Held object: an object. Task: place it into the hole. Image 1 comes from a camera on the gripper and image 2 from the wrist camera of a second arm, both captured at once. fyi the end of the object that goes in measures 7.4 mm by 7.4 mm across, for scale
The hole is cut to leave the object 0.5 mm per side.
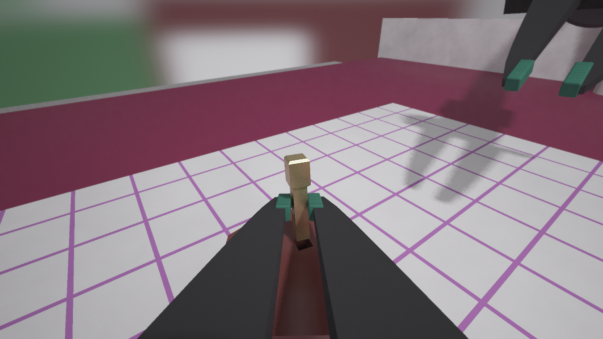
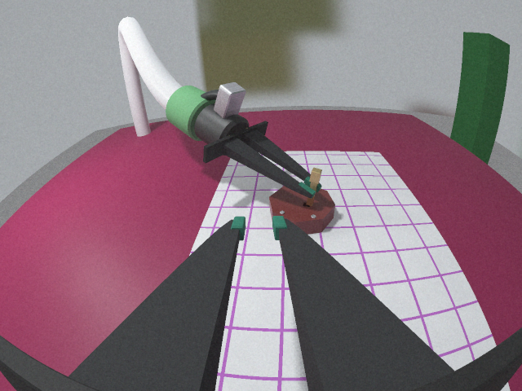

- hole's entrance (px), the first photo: [303, 243]
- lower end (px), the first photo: [301, 235]
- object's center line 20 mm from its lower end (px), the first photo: [299, 204]
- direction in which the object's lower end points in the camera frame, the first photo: [0.05, 0.91, 0.40]
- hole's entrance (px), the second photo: [306, 204]
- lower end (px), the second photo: [309, 203]
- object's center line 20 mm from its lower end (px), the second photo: [312, 190]
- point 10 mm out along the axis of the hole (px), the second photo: [307, 197]
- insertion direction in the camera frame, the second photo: [0.06, 0.83, 0.55]
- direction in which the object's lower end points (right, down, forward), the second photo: [-0.06, 0.81, 0.58]
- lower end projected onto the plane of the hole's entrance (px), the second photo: [309, 205]
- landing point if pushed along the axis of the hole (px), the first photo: [301, 238]

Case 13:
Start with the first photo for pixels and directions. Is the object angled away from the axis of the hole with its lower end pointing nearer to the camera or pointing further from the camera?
nearer

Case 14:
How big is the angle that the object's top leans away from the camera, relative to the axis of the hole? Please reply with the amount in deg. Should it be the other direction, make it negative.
7

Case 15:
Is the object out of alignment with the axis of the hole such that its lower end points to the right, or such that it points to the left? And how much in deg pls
3 degrees right

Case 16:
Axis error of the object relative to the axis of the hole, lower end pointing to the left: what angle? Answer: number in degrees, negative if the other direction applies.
-3

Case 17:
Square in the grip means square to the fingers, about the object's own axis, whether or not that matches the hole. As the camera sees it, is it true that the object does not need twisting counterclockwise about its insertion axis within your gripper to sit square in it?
Yes

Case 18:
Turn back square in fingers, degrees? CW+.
+16°

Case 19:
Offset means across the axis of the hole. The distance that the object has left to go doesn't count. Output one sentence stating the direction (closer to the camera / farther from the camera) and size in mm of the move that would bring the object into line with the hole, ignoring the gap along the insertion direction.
Move it 3.4 mm closer to the camera.

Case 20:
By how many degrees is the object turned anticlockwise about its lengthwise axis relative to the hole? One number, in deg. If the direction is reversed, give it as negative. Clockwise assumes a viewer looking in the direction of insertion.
-6
